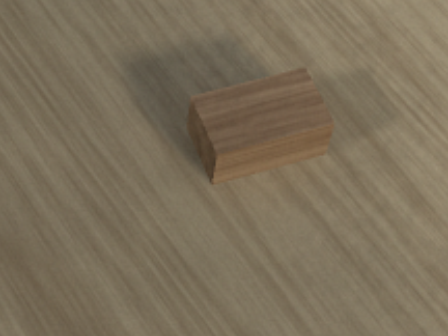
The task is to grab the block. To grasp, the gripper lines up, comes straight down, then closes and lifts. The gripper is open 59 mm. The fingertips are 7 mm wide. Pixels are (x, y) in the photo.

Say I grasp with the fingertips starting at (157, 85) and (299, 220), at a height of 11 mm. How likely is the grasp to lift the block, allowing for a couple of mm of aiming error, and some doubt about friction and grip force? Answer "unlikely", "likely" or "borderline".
borderline
